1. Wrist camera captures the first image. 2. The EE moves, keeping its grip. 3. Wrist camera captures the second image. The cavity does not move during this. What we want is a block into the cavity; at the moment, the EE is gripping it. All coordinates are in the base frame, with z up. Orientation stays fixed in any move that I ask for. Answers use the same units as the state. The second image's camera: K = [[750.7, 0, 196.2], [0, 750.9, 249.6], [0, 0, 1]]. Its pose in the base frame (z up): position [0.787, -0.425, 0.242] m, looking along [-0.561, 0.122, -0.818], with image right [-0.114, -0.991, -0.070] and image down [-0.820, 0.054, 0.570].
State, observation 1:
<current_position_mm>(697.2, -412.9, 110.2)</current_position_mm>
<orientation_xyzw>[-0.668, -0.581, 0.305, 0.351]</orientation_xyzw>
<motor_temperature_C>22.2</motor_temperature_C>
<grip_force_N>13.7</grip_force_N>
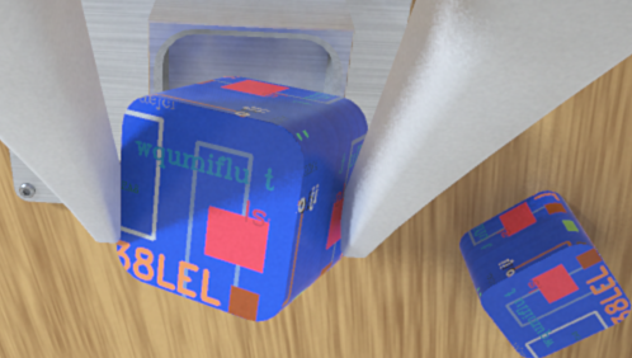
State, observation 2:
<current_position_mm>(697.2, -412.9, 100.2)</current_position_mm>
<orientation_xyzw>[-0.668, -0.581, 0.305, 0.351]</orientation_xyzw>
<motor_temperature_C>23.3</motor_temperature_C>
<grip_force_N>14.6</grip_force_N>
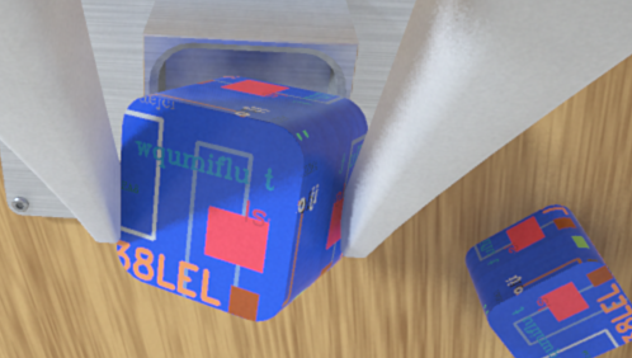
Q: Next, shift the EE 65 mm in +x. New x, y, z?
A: (762.2, -412.9, 100.2)
